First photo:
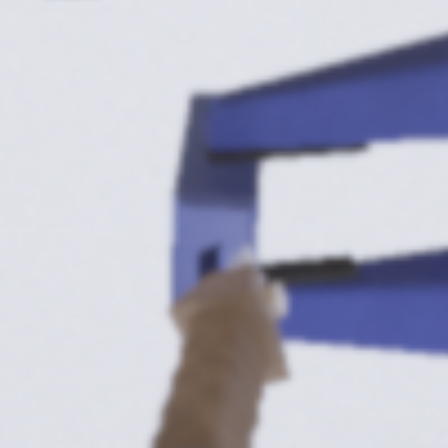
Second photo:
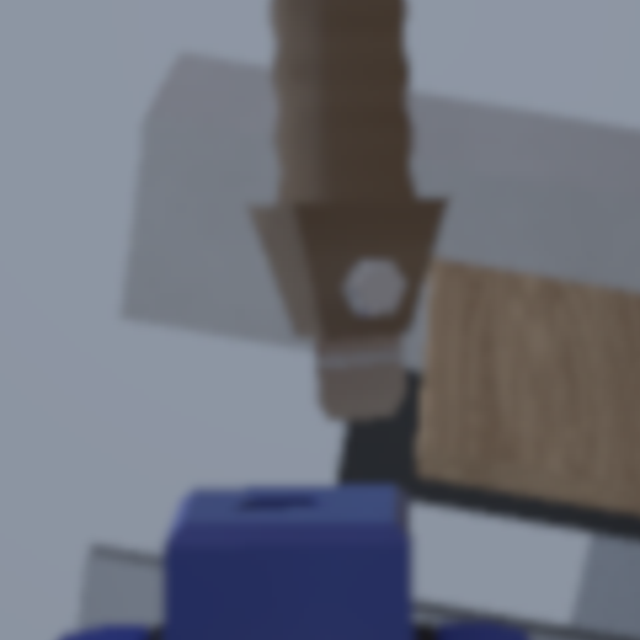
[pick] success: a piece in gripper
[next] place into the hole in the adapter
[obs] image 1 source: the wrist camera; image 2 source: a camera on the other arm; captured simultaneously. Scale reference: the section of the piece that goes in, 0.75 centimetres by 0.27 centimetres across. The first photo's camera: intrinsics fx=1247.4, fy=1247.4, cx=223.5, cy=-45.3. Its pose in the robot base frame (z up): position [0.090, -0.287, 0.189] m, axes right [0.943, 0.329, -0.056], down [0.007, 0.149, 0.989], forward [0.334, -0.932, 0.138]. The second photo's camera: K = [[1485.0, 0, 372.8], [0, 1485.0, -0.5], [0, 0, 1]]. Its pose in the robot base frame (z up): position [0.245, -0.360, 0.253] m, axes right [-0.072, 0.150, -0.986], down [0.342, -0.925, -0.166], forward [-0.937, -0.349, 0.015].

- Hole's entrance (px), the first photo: (209, 267)
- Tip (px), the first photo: (249, 263)
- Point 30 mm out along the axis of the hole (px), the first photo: (194, 410)
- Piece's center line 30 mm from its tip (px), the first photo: (209, 421)
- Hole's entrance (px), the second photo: (282, 501)
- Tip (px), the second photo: (355, 417)
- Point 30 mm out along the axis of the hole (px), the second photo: (279, 134)
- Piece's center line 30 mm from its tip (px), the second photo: (339, 36)
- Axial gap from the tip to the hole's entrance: 8.2 mm
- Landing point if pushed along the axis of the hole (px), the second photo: (356, 523)
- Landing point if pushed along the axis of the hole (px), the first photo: (251, 230)
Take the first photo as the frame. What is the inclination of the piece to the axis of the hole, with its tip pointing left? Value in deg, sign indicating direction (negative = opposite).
-6
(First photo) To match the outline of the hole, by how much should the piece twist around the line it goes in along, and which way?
Clockwise, 24°.
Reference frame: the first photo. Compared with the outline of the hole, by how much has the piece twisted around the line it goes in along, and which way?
Anticlockwise, 24°.
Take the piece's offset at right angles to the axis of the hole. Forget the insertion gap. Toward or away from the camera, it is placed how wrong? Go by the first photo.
Too much toward the camera
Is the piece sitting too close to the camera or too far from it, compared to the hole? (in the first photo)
Too close
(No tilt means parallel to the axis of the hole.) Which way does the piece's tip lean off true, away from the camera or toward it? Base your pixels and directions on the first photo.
Toward
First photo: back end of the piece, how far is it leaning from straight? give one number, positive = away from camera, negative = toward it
+2°
